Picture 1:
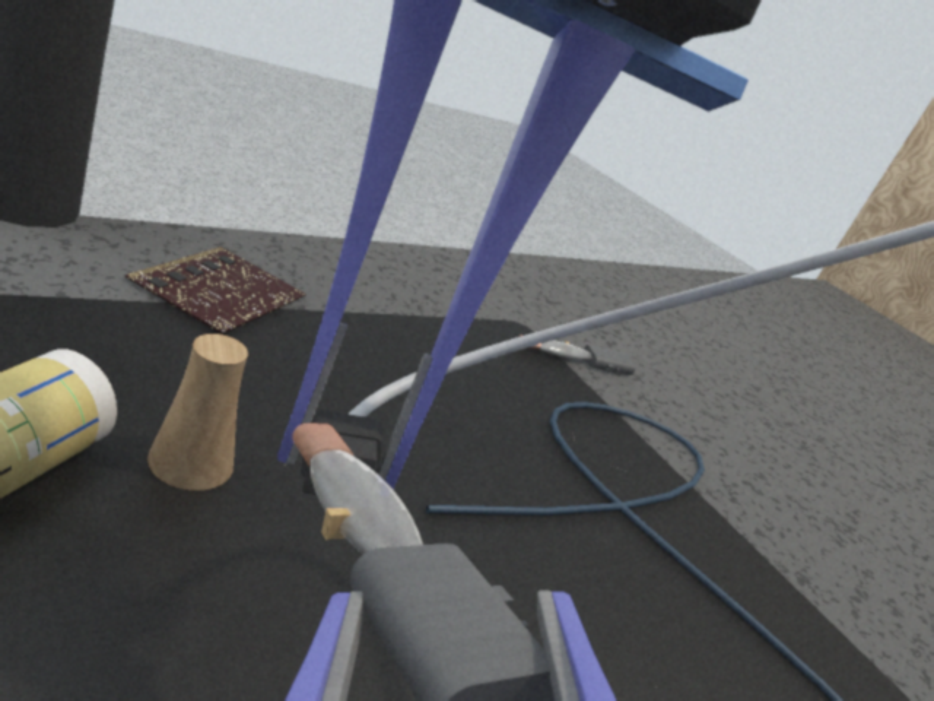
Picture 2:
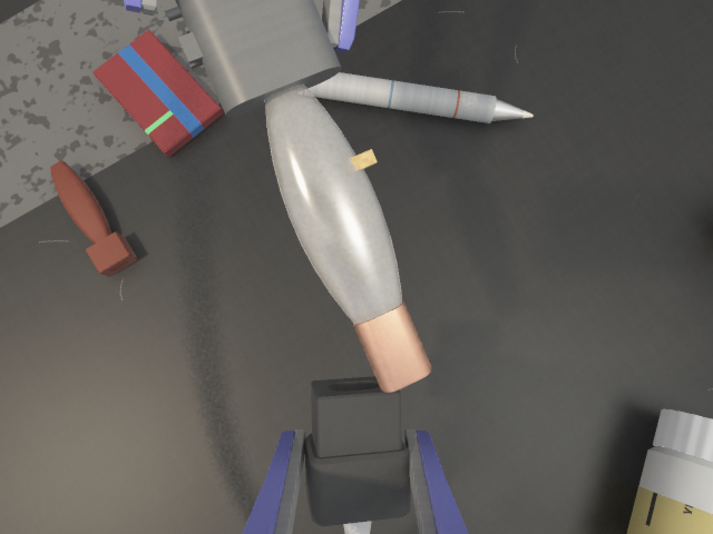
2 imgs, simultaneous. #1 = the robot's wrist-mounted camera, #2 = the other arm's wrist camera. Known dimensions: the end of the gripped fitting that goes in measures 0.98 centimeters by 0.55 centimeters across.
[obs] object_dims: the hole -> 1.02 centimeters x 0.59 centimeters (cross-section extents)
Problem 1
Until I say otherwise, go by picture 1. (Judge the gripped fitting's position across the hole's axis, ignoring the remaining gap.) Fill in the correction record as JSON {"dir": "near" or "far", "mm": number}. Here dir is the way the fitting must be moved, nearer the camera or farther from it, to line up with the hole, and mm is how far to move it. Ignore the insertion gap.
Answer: {"dir": "far", "mm": 11}
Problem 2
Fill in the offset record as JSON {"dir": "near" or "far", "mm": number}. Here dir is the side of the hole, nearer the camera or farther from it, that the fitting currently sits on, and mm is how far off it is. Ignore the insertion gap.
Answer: {"dir": "near", "mm": 11}
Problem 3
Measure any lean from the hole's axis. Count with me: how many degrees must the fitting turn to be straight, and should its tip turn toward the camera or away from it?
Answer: 2 degrees, away from the camera.
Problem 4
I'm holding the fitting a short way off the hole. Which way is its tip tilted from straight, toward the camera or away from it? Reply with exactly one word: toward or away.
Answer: toward
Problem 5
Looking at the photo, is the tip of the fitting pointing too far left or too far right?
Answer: It's pointing too far left.
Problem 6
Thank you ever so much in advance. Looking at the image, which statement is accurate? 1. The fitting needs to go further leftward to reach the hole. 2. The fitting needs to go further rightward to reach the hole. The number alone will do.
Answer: 2
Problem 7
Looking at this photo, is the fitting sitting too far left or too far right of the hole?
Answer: It's sitting too far left.
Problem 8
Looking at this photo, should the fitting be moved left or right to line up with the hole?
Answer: It should be moved right.
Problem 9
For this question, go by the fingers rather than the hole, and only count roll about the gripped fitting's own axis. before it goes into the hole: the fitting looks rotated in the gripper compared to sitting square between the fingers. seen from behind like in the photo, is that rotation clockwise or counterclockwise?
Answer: clockwise
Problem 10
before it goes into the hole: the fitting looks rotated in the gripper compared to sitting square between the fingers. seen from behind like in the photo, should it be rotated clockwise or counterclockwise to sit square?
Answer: counterclockwise
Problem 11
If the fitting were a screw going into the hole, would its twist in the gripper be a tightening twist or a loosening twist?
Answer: It would be a tightening twist of 14 degrees.
